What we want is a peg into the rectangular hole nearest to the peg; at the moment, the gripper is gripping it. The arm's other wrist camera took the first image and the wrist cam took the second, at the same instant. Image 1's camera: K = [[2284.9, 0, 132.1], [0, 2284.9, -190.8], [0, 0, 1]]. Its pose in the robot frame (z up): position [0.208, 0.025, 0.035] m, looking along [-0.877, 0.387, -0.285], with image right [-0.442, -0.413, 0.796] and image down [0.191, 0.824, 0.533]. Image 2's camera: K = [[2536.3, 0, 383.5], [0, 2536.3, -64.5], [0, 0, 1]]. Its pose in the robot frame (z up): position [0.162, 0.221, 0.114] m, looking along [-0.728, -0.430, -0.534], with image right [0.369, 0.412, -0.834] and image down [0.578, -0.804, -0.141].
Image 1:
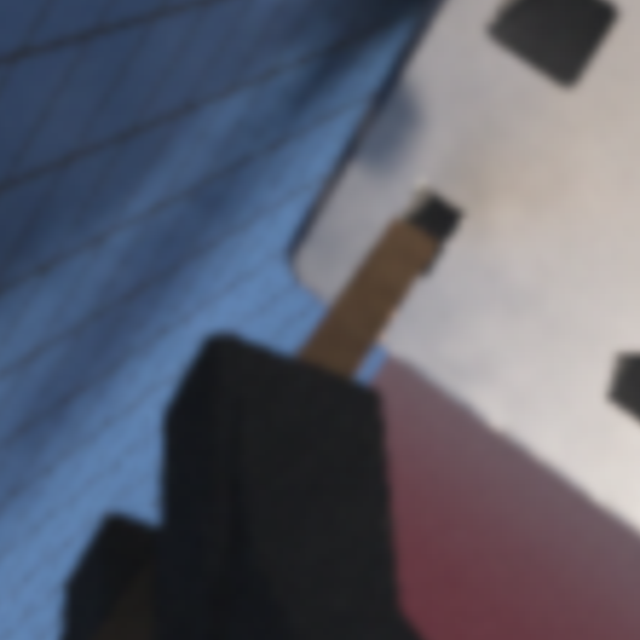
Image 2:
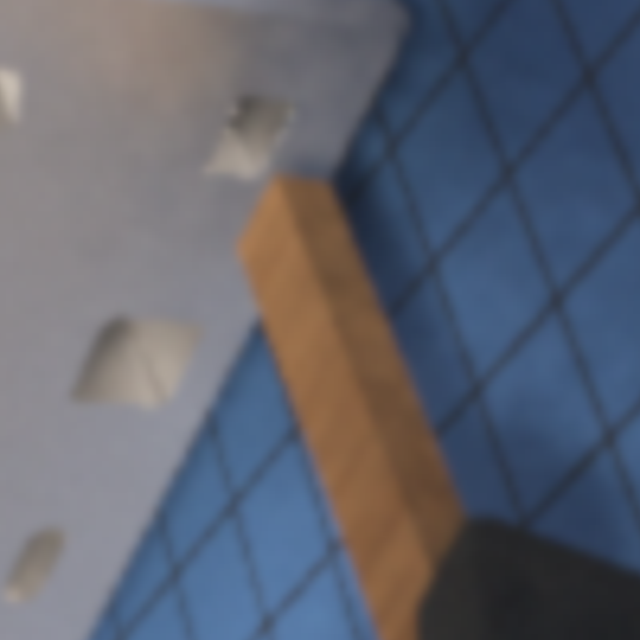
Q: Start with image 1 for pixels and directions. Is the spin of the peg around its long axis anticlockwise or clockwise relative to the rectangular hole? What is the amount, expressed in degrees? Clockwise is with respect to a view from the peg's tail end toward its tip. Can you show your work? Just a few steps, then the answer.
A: Across its tip, its midline runs from [375, 246] to [420, 275]
Matched to the rectangular hole, that would run from [375, 246] to [420, 275]
So it's rolled about 0°
Answer: 0°

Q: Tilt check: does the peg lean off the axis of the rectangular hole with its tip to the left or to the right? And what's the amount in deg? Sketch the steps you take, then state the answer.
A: Tip at [398, 260]
50 mm back along its center line: [195, 560]
If it were straight, that would be at [137, 539]
The difference has a component of 58.7 px to the right
At about 14.38 px/mm, that's 58.7 / 14.38 = 4.1 mm
Its tail end leans asin(4.1 / 50) = 5° that way, so its tip points to the left
Answer: 5° left
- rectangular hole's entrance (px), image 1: [423, 230]
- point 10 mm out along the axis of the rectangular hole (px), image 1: [384, 272]
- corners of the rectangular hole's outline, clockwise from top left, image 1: [421, 183], [465, 214], [426, 277], [382, 246]
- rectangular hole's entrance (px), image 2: [251, 137]
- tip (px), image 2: [280, 212]
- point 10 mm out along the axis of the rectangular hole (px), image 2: [296, 225]
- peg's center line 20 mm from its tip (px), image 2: [358, 411]
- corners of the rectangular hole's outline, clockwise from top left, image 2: [243, 96], [296, 103], [258, 177], [205, 172]
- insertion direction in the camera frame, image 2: [-0.37, -0.58, 0.73]
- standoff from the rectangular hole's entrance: 7.9 mm
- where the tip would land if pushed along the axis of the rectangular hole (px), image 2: [245, 142]
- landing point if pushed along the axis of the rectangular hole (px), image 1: [428, 227]
